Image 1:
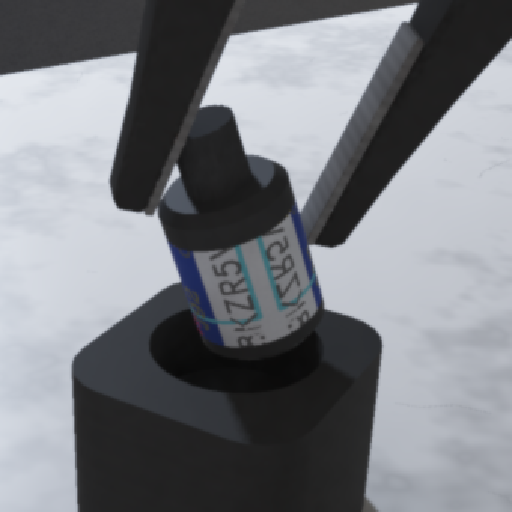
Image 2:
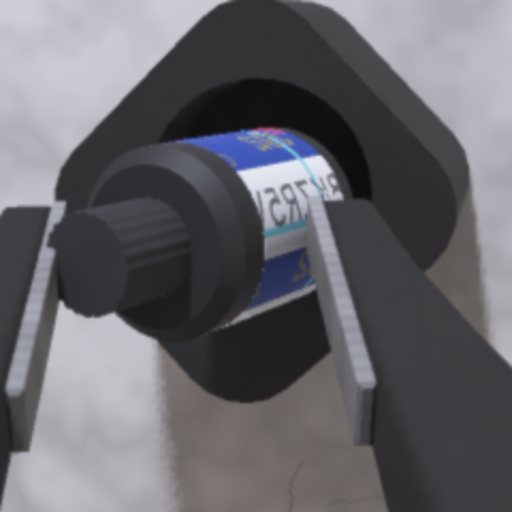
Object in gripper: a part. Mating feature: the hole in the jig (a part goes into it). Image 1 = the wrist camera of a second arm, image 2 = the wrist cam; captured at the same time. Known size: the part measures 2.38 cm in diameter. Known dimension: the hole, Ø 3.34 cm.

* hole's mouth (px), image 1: [235, 344]
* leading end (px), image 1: [264, 326]
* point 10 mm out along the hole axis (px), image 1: [237, 298]
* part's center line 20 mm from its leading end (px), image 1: [236, 238]
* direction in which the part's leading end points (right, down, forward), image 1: [0.30, 0.80, 0.51]
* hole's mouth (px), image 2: [256, 193]
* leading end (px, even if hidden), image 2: [284, 211]
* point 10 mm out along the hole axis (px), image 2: [240, 204]
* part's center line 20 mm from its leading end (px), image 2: [205, 232]
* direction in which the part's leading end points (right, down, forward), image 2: [0.57, -0.15, 0.81]
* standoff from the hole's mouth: 4.3 mm
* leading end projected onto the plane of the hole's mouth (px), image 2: [290, 206]
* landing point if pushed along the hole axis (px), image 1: [263, 346]

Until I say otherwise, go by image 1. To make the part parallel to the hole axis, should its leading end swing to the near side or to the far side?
near side

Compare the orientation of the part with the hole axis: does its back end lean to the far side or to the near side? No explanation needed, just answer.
near side

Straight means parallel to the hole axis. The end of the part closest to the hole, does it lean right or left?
It leans right.

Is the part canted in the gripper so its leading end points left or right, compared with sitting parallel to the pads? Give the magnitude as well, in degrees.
35 degrees right

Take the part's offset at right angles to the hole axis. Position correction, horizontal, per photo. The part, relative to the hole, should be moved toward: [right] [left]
Left

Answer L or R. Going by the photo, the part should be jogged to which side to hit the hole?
L

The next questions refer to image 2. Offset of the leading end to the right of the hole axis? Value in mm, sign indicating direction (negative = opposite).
5.0

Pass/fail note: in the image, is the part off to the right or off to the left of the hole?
Off to the right
